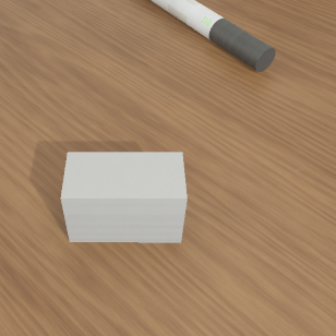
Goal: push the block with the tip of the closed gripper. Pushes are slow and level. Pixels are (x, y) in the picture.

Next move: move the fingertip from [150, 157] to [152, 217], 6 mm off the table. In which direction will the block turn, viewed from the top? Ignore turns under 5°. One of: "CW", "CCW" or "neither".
CW
